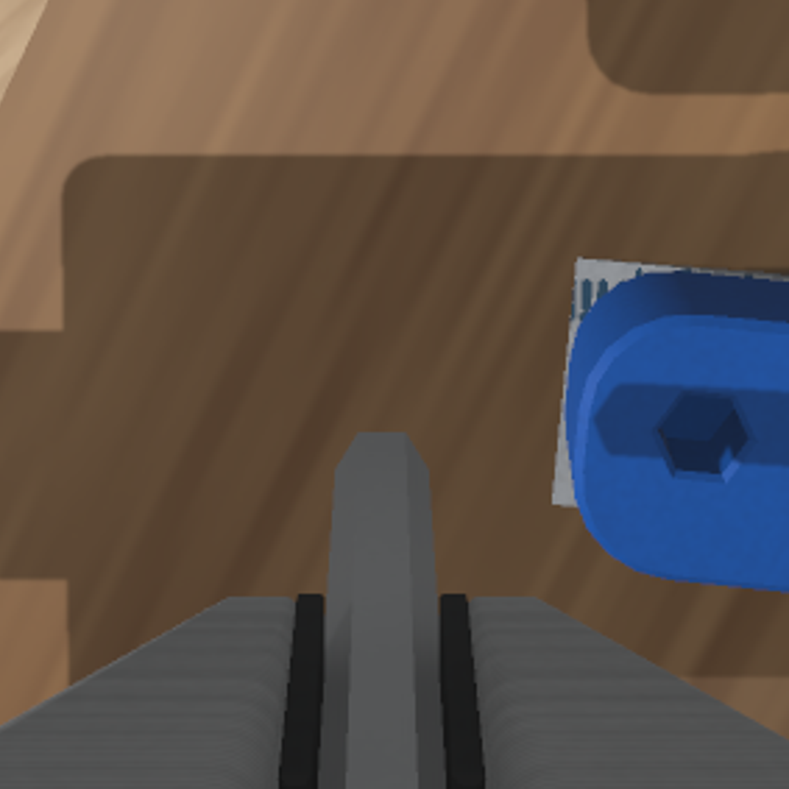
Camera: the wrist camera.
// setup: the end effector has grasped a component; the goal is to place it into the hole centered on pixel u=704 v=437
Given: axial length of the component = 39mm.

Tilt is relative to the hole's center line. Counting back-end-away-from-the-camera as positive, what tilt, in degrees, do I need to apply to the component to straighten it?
-4 degrees

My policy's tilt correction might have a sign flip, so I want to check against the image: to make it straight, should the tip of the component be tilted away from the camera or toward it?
The tip should be tilted away from the camera.

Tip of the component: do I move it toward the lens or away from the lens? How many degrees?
Away from the lens, 4°

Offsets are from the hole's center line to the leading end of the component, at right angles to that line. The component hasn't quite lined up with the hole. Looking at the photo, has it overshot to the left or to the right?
It has overshot to the left.

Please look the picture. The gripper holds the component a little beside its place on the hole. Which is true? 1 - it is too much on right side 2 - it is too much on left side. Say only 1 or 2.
2

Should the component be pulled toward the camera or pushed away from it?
pushed

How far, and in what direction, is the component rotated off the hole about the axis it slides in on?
5 degrees counterclockwise

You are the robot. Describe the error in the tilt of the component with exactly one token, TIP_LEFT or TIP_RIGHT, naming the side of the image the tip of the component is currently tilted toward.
TIP_LEFT
